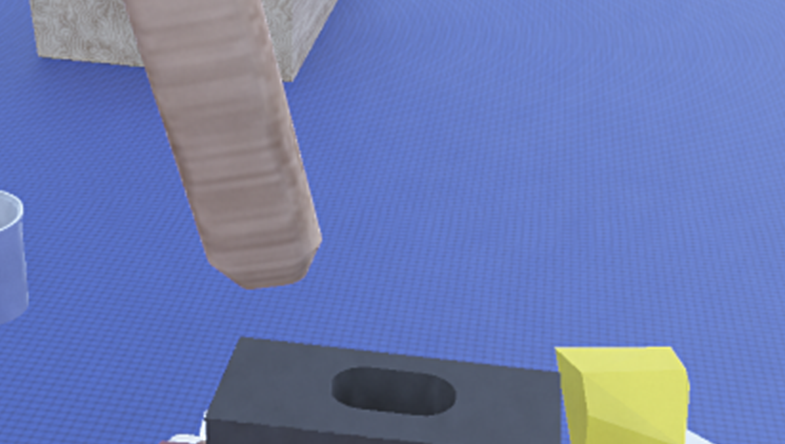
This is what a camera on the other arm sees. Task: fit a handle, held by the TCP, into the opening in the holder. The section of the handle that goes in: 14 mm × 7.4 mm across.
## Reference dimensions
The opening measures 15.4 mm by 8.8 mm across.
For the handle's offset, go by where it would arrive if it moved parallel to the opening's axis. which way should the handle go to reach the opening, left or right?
right

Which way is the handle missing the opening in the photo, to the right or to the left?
It's missing it to the left.

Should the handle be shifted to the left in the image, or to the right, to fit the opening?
It should be shifted to the right.

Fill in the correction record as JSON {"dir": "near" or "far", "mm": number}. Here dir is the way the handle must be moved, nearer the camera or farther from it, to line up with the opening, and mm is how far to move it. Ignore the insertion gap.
{"dir": "near", "mm": 8.6}

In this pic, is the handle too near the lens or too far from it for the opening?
Too far

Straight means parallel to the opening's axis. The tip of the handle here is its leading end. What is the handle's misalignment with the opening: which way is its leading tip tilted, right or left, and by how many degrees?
Right, 14 degrees

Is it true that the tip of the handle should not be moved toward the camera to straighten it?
Yes

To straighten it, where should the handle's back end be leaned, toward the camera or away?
It should be leaned toward the camera.

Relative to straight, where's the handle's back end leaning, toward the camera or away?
It's leaning away from the camera.
